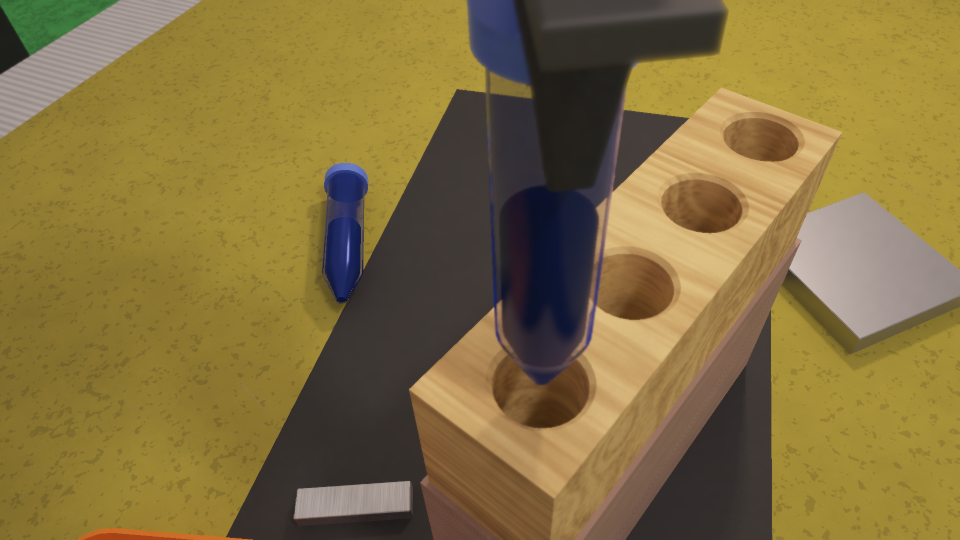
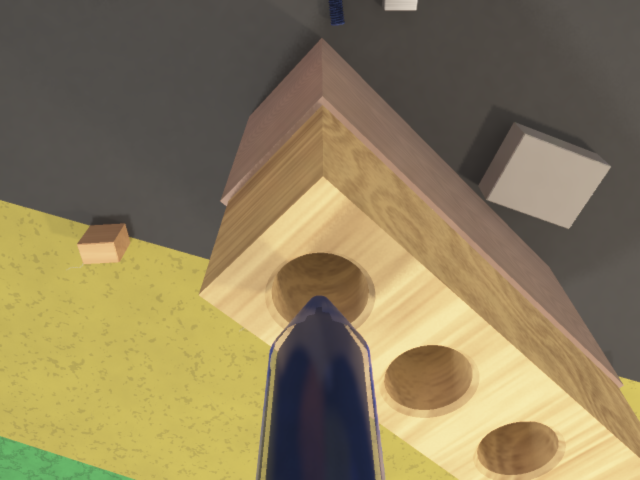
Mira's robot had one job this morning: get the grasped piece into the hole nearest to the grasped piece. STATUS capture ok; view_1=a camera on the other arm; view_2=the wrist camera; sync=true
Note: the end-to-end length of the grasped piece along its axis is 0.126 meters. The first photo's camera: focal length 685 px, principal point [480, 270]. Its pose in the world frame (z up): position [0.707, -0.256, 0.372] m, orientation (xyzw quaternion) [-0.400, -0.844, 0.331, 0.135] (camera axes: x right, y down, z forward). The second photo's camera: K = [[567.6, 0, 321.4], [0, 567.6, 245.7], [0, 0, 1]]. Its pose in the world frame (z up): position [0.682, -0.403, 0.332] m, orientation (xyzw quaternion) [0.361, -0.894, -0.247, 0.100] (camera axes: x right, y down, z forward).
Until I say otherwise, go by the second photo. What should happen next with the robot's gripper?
It's lined up and straight, so slide it straight in.
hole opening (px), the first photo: [540, 381]
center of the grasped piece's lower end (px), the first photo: [541, 375]
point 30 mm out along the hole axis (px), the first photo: [543, 325]
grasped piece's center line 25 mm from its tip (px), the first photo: [543, 328]
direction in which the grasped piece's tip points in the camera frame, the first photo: [0.04, 0.67, 0.74]
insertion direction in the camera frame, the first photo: [0.04, 0.67, 0.74]
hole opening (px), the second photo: [320, 297]
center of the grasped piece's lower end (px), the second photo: [319, 304]
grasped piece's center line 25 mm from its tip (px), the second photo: [319, 357]
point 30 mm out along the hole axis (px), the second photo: [320, 361]
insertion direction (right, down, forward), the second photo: [0.00, -0.51, 0.86]
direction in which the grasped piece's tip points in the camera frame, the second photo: [-0.01, -0.51, 0.86]
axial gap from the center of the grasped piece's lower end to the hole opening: 3.7 mm
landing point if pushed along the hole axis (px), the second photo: [319, 297]
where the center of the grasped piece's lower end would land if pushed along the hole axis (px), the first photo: [540, 381]
